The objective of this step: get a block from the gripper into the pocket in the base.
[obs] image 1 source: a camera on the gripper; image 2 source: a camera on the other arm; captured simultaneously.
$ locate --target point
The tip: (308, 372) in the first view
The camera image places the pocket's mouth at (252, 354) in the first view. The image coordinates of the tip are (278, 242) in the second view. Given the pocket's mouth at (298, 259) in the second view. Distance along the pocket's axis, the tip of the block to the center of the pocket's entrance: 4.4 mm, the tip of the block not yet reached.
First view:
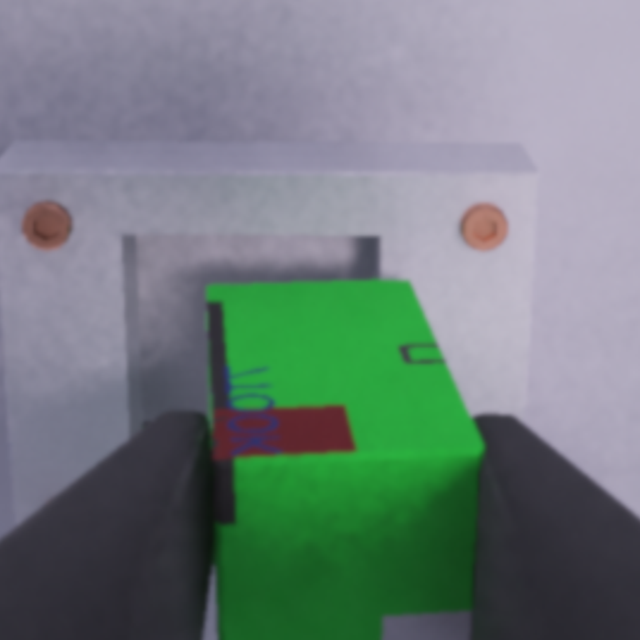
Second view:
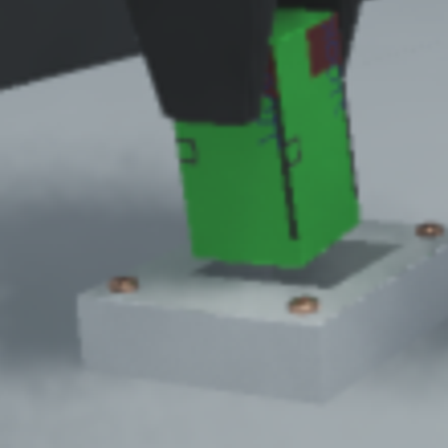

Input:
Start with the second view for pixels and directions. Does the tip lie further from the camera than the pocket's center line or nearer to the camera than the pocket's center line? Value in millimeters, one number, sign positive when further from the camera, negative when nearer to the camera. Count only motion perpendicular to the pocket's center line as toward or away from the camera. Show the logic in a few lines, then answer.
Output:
The second view: tip at (278, 242), pocket at (298, 259)
The first view: tip at (308, 372), pocket at (252, 354)
Let g be the gap along the axis, d the offset away from the second view's camera, and s the offset to the right in the second view
s ≈ -3.0 mm
In the second view it looks 2.9 mm out along the axis: 0.96 g + 0.28 d = 2.9
In the first view it looks 5.7 mm across the axis (right is positive): -0.81 d - 0.59 s = 5.7
Solving: g = 4.4 mm, d = -4.9 mm
Final answer: -4.9
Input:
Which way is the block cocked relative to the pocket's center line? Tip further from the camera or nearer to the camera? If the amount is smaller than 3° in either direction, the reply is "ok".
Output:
further
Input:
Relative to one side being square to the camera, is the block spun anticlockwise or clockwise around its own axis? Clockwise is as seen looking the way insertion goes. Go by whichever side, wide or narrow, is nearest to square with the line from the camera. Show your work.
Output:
Across its tip, its midline runs from (228, 238) to (330, 245)
Square to the camera, that would run from (219, 250) to (337, 234)
So it's rolled about 32° clockwise
Final answer: clockwise
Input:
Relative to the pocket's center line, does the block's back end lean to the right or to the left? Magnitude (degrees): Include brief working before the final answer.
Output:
Tip at (278, 242)
20 mm back along its center line: (262, 123)
If it were straight, that would be at (270, 120)
The difference has a component of 8.2 px to the left
At about 6.33 px/mm, that's 8.2 / 6.33 = 1.3 mm
Its back end leans asin(1.3 / 20) = 4° that way, so its tip points to the right
Final answer: left, 4°
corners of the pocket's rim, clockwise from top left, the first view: (121, 234), (381, 235), (376, 466), (130, 467)
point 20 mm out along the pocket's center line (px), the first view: (244, 441)
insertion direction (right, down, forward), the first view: [-0.05, -0.30, 0.95]
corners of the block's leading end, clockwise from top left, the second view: (197, 259), (257, 219), (358, 225), (301, 267)
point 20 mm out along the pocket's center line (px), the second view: (291, 140)
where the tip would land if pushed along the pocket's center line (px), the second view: (280, 268)
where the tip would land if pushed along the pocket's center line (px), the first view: (308, 355)
